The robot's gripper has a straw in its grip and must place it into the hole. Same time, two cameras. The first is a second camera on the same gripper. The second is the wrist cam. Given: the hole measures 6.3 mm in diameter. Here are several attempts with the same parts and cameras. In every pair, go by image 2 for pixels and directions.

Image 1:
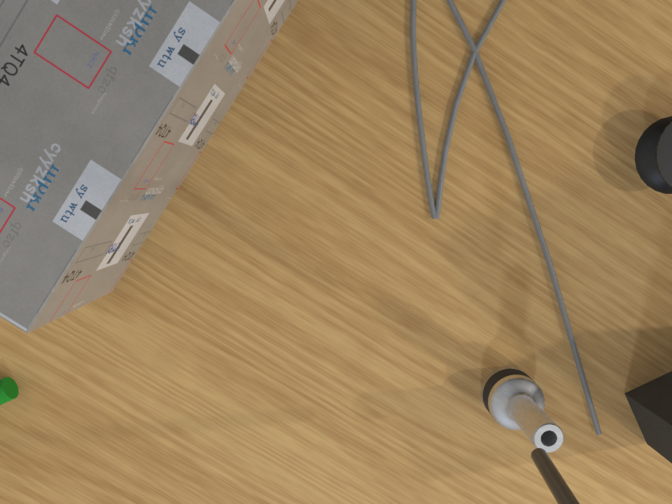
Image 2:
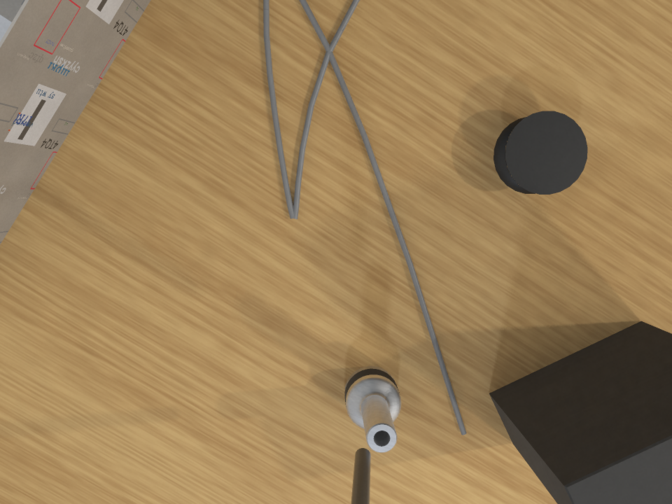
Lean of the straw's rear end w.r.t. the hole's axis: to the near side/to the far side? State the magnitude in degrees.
1 deg to the near side
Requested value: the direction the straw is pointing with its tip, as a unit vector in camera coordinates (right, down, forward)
[0.07, -0.10, 0.99]

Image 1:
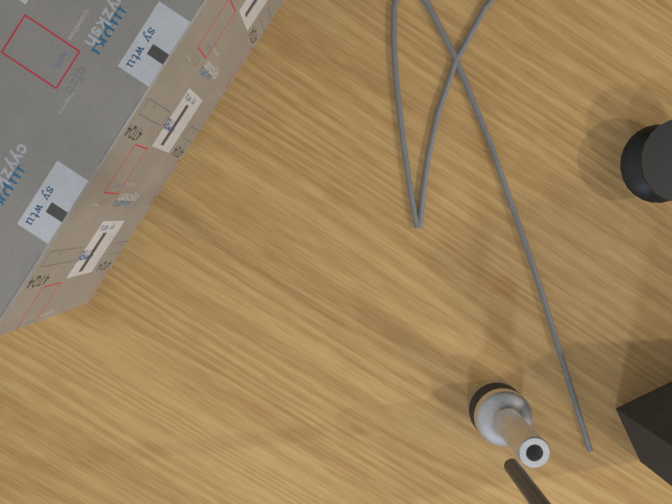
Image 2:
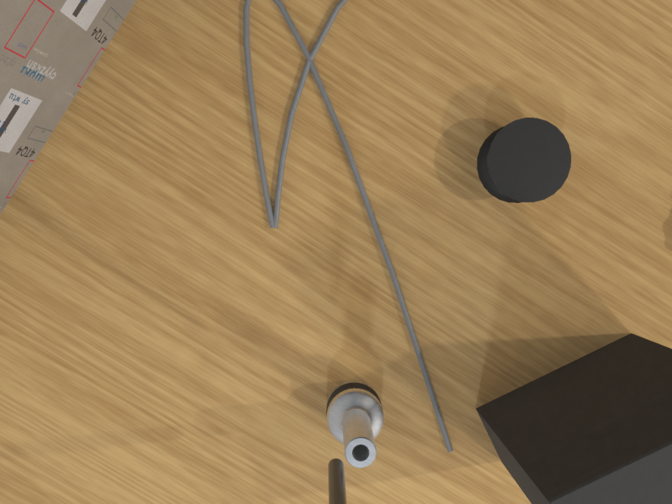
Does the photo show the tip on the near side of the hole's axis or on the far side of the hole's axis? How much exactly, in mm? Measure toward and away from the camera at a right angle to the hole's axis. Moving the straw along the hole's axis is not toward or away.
3 mm to the far side
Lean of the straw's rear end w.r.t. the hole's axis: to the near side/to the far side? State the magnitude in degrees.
0 deg
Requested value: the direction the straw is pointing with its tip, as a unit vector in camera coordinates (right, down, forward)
[-0.02, -0.06, 1.00]

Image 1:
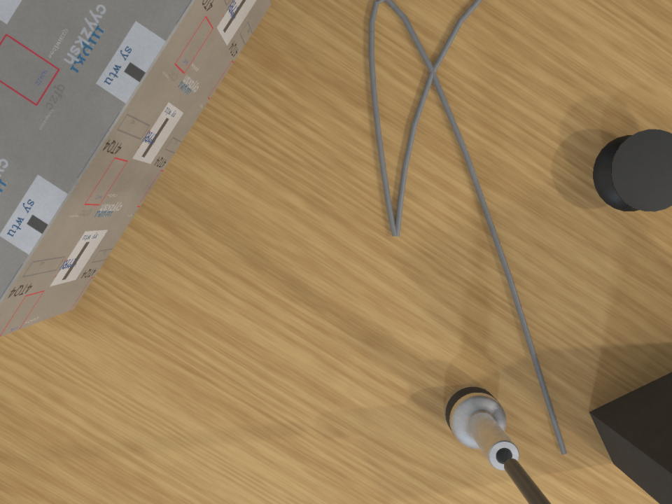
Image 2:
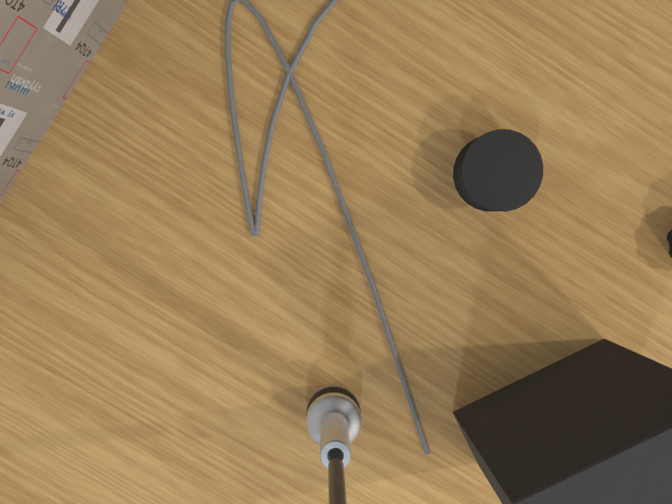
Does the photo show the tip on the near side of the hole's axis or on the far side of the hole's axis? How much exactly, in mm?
0 mm
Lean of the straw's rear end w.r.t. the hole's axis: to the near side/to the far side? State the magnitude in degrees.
0 deg
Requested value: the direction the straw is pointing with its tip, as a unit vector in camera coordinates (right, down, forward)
[-0.02, -0.06, 1.00]
